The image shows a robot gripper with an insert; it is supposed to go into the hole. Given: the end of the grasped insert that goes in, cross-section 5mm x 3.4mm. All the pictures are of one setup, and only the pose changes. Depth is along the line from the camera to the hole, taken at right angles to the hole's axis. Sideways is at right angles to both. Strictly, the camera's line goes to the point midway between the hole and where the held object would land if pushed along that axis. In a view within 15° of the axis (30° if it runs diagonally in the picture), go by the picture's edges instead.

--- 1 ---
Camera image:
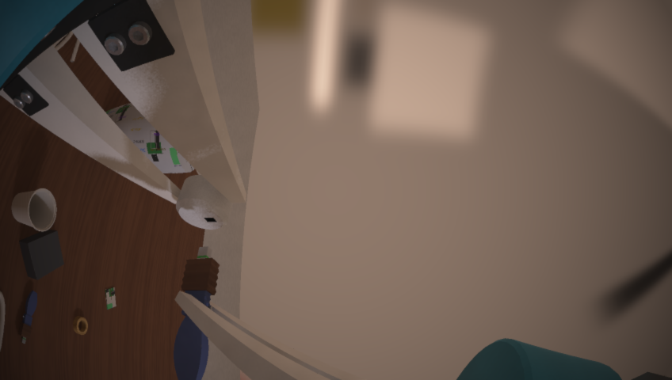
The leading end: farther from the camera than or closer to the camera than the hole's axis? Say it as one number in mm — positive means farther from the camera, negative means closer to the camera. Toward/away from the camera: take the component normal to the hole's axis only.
-3
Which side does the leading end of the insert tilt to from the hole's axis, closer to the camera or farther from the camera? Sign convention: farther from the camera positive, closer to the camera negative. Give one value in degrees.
7
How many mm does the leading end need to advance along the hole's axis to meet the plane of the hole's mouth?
16 mm

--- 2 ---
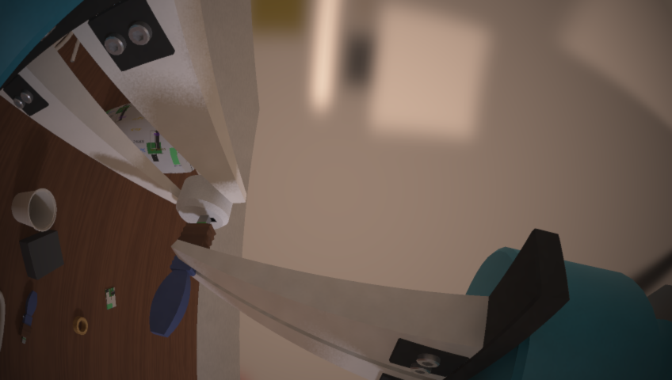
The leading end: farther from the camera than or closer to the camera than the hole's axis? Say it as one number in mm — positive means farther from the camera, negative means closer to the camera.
-2
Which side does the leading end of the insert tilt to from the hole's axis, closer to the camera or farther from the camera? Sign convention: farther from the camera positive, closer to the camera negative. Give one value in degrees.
13
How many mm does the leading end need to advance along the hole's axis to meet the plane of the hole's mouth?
1 mm

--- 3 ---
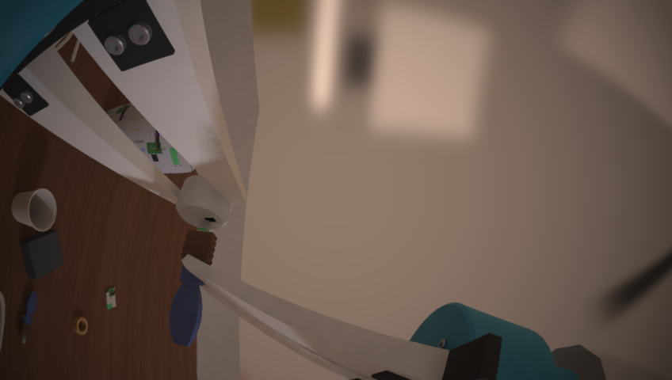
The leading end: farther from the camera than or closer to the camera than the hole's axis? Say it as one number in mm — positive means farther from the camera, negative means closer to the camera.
2
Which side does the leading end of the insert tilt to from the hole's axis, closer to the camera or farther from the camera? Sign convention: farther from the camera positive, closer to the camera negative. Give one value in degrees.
0
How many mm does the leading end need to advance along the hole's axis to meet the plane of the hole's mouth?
0 mm

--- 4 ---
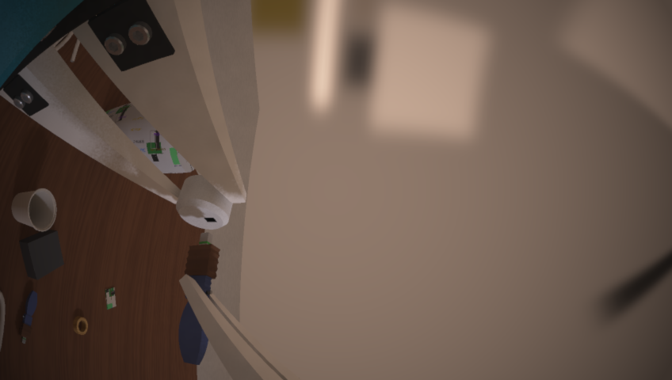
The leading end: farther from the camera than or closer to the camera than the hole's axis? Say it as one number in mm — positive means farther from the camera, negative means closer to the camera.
0
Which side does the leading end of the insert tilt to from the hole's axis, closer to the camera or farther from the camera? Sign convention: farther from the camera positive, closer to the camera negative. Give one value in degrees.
0
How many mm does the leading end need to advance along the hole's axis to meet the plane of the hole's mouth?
8 mm

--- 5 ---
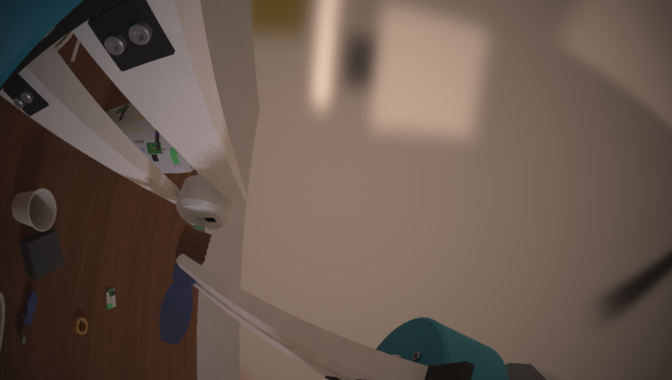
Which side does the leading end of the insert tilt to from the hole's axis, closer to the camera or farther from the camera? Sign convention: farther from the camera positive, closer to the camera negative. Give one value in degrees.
0
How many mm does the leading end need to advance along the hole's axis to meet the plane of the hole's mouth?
1 mm

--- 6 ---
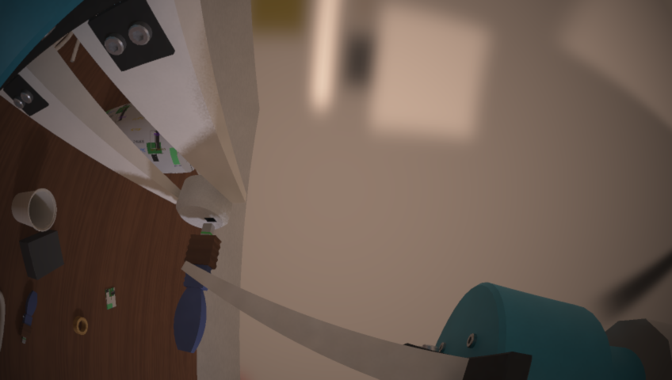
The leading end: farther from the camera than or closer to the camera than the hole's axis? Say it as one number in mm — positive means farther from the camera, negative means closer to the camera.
0
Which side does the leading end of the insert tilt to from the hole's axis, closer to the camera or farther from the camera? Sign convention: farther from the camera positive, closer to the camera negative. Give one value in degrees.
0
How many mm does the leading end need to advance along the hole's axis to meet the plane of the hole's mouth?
3 mm

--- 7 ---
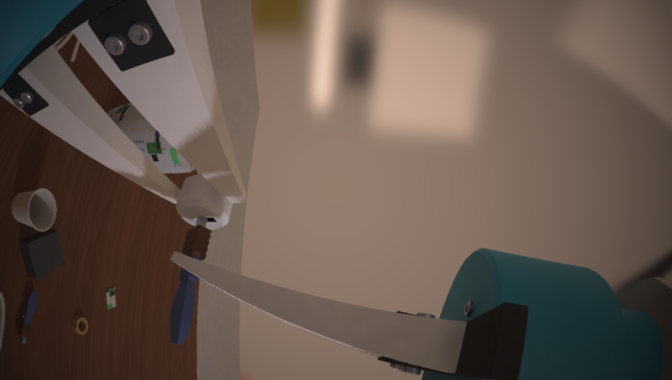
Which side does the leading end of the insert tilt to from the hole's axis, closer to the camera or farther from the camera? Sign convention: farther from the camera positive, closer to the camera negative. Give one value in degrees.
0
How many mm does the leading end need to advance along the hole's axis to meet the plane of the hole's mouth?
0 mm

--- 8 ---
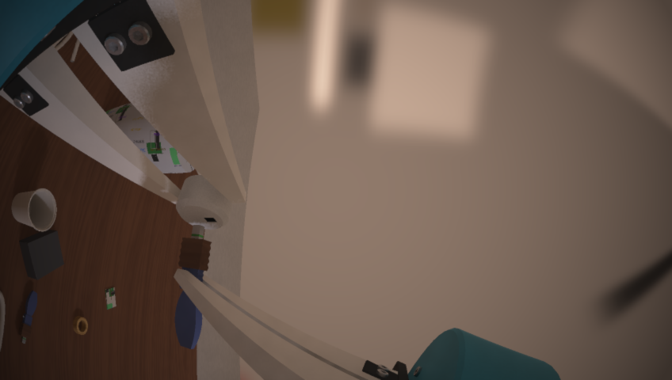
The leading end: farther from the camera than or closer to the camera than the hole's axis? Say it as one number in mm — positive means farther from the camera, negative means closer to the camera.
4
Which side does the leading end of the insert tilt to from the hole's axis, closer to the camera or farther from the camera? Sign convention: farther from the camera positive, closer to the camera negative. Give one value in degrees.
-14
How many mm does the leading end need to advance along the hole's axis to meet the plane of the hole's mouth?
3 mm
